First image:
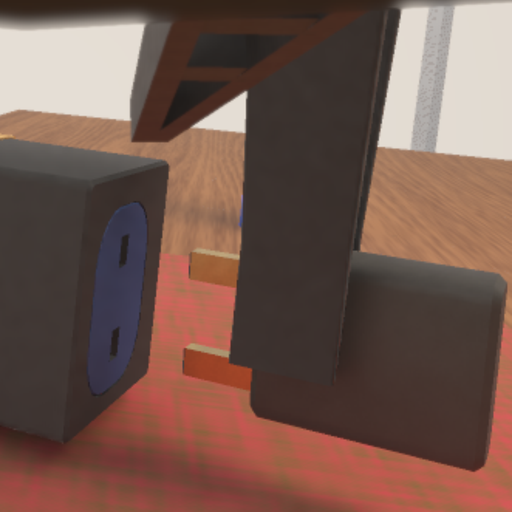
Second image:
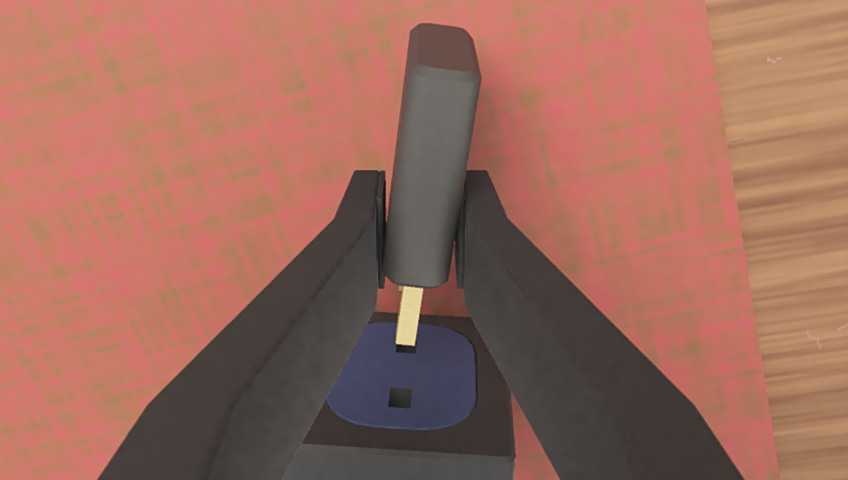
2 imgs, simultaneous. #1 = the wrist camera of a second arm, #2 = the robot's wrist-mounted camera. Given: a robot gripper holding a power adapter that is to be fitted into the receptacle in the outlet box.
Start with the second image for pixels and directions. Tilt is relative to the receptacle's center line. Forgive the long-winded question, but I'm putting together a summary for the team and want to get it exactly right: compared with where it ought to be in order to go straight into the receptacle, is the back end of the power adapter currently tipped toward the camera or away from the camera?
Toward
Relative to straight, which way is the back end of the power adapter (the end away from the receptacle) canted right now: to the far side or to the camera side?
Camera side
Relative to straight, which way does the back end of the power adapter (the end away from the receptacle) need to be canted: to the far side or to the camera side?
Far side
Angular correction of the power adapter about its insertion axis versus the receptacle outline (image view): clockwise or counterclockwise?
clockwise
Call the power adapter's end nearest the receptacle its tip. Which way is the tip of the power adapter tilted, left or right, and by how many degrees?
Left, 5 degrees
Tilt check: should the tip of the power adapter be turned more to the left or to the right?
right
